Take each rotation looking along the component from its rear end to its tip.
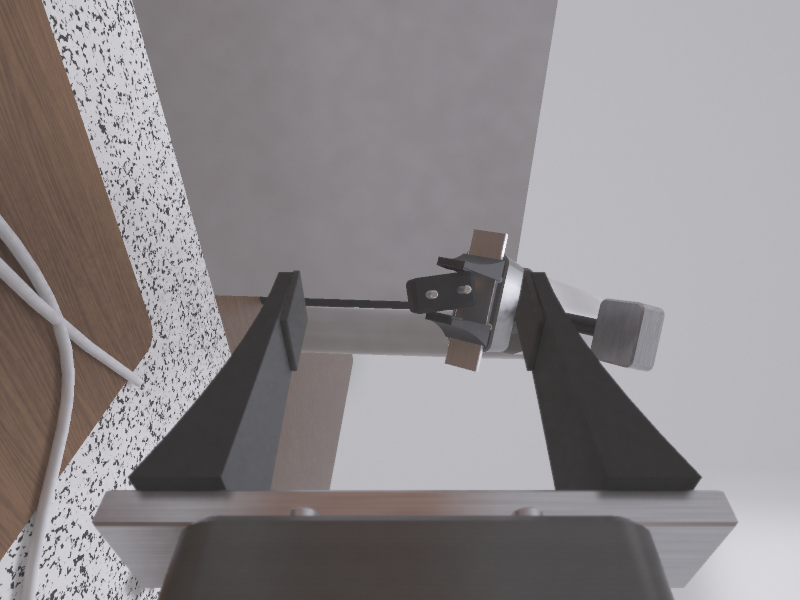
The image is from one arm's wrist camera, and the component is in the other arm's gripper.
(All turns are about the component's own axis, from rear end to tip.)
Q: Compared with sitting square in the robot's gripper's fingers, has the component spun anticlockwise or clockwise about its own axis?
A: clockwise
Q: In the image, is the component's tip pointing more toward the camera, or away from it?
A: toward
